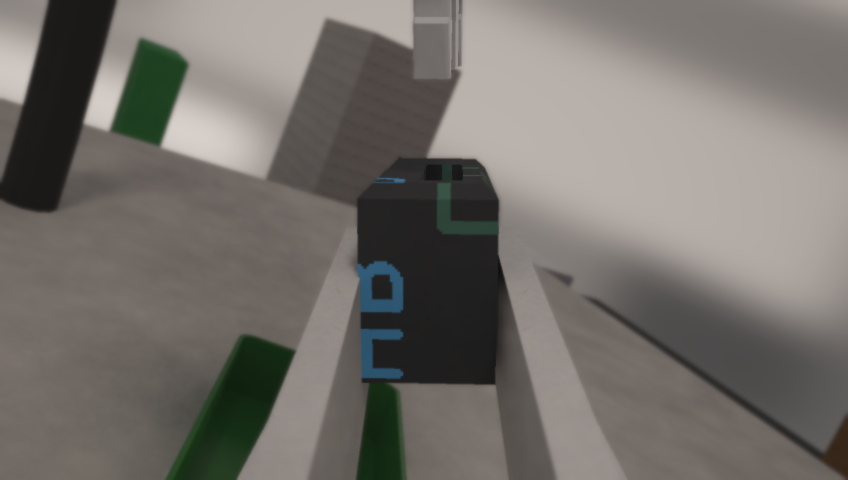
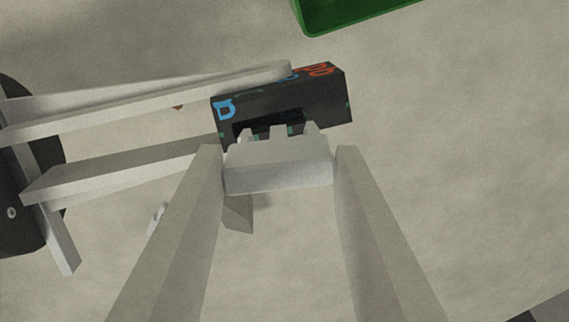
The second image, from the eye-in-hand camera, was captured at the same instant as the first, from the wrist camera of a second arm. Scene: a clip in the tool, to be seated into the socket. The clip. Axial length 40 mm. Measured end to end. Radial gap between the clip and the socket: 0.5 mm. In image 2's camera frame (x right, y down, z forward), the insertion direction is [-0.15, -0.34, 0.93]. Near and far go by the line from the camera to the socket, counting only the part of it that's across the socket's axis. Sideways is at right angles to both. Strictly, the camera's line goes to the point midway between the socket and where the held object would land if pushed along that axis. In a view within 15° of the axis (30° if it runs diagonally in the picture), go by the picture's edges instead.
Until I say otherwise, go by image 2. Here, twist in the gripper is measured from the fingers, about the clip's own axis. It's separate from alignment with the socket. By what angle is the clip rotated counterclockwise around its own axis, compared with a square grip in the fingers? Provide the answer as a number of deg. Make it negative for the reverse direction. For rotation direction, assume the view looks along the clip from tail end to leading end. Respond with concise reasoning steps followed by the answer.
Across its leading end, its midline runs from [243, 136] to [314, 128]
Square in the fingers, that would run from [243, 131] to [314, 132]
So it's rolled about 8° counterclockwise
=> 8
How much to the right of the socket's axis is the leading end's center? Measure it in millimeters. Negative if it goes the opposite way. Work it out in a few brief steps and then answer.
Leading end at [279, 132], socket at [269, 122]
Gap along the axis ≈ 16.6 mm
Pushed straight in, it lands at [273, 119]
Its miss has a component of 5.3 px right
Scale that way ≈ 2.62 px/mm
Offset = 5.3 / 2.62 = 2.0 mm
=> 2.0
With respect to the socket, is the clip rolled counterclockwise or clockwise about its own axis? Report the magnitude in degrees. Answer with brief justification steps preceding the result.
Across its leading end, its midline runs from [243, 136] to [314, 128]
Matched to the socket, that would run from [244, 139] to [314, 125]
So it's rolled about 5° clockwise
=> Clockwise, 5 deg
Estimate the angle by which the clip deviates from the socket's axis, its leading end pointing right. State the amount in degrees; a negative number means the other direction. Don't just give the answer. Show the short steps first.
Leading end at [279, 132]
30 mm back along its center line: [279, 164]
If it were straight, that would be at [292, 161]
The difference has a component of 13.1 px left
At about 3.41 px/mm, that's 13.1 / 3.41 = 3.8 mm
Its tail end leans asin(3.8 / 30) = 7° that way, so its leading end points right
=> 7
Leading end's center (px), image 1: [440, 71]
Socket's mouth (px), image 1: [443, 171]
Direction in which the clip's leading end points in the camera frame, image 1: [0.00, 0.95, 0.31]
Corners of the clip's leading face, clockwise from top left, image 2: [242, 128], [313, 120], [315, 135], [245, 143]
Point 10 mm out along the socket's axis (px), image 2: [272, 130]
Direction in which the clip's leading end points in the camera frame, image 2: [-0.02, -0.36, 0.93]
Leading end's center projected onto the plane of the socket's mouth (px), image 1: [439, 170]
